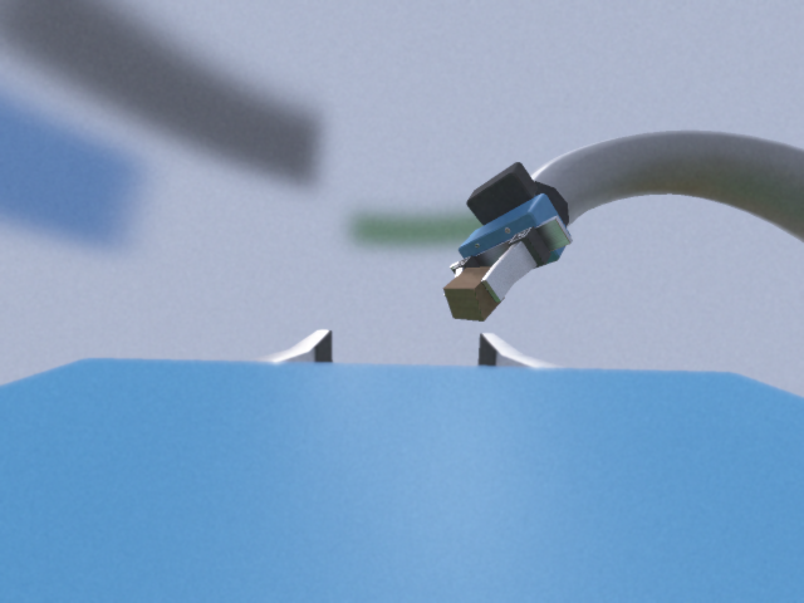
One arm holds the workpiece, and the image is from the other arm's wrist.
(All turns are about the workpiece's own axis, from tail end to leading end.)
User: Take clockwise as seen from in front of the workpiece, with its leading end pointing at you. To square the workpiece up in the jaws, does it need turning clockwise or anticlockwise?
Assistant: anticlockwise
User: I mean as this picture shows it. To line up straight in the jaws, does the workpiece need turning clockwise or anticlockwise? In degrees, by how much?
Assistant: 18° anticlockwise
